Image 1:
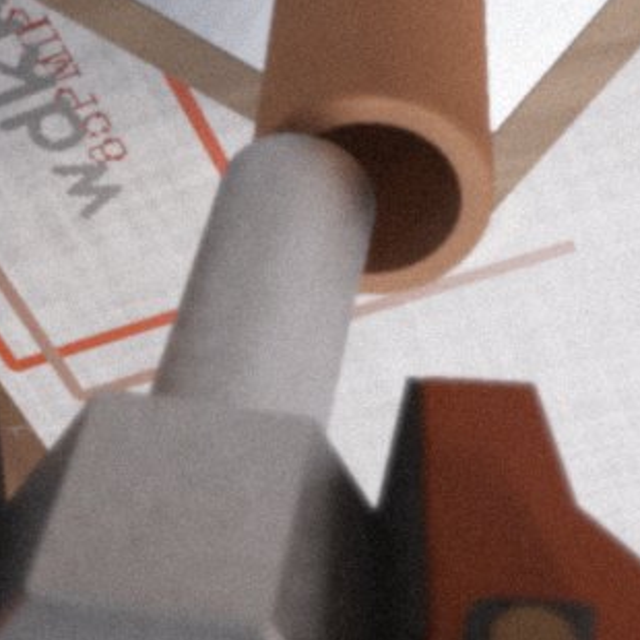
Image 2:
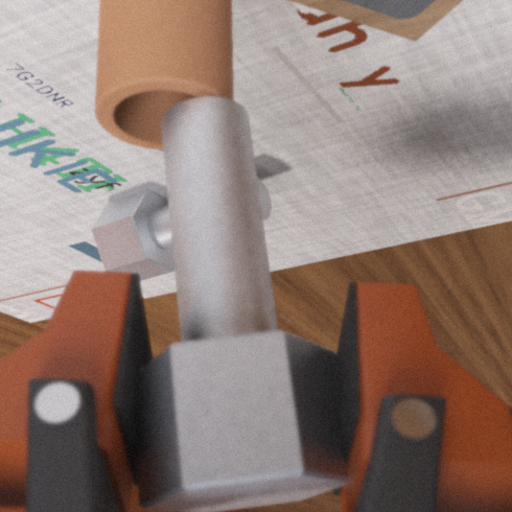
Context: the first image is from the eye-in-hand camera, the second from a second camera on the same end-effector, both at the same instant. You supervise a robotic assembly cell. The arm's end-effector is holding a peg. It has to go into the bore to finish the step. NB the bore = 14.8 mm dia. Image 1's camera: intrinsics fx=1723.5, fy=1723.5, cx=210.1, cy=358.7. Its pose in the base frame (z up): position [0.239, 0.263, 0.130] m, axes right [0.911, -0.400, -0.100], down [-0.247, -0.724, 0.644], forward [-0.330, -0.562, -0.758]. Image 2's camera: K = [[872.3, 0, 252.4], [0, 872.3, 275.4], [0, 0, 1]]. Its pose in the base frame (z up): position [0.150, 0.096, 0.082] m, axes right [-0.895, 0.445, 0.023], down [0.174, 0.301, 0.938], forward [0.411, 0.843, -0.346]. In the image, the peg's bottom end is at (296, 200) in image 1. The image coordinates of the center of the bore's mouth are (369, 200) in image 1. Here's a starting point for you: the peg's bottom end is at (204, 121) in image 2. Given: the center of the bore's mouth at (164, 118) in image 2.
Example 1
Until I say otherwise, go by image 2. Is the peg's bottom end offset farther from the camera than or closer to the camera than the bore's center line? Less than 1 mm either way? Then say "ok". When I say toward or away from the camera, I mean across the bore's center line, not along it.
ok
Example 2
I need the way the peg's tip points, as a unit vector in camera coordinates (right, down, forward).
[-0.12, -0.92, 0.37]
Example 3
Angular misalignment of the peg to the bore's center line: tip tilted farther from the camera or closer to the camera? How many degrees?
farther, 2 degrees
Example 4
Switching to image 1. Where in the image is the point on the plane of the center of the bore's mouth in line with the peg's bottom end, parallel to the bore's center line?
(297, 194)
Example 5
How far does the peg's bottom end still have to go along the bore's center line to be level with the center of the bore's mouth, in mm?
1 mm
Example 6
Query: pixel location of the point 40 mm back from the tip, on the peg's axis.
(194, 573)
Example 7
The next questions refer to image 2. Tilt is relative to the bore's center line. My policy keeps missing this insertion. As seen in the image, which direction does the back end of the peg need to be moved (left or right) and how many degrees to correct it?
Left, 5 degrees
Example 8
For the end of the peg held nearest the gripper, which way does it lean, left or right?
right
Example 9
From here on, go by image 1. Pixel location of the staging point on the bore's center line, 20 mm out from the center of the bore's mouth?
(360, 362)
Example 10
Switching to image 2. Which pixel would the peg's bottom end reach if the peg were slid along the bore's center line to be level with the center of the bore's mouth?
(204, 116)
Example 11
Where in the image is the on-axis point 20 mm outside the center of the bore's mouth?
(163, 247)
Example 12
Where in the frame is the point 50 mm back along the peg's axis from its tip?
(245, 472)
